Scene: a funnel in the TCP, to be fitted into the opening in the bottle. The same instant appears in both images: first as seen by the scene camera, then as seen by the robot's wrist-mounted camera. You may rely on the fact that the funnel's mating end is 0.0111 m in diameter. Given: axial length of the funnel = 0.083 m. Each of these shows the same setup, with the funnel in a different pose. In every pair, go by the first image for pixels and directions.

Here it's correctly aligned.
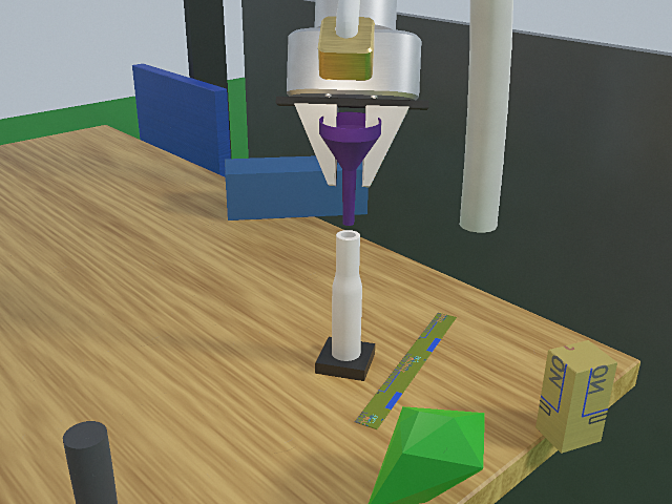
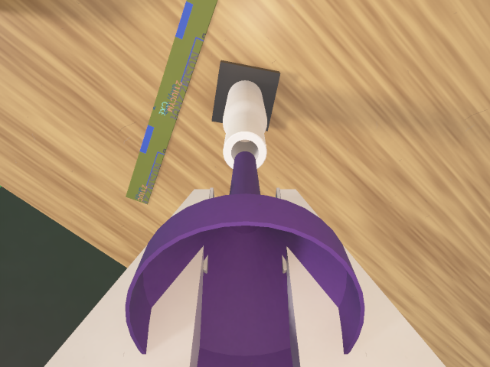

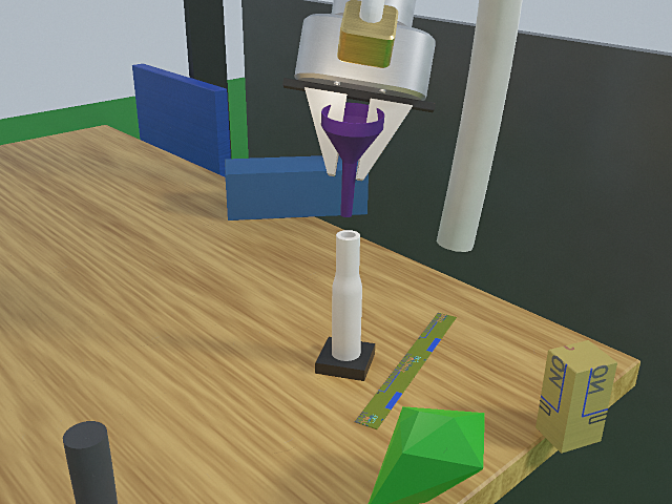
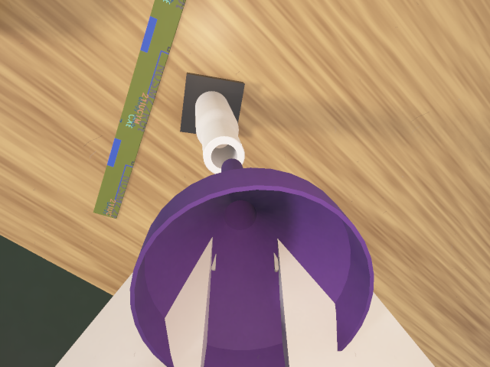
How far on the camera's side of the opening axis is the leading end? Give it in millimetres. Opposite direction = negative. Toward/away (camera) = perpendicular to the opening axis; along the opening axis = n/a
+0.5

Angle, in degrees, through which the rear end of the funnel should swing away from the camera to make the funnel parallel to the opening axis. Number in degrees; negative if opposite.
+4
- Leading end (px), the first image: (346, 214)

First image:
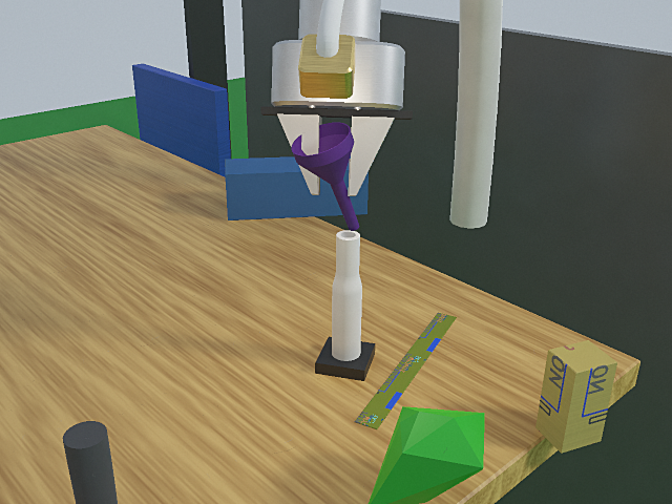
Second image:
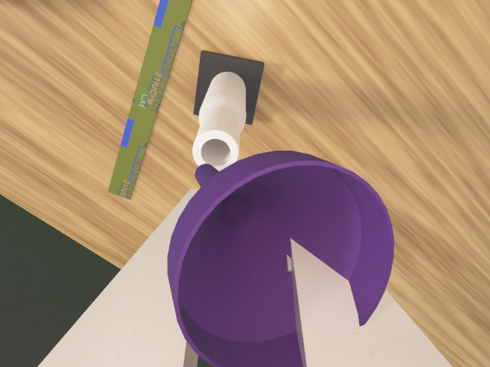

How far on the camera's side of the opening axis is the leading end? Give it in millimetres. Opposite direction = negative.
-8.1

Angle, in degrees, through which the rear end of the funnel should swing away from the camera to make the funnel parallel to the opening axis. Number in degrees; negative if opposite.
+11
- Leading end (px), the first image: (354, 227)
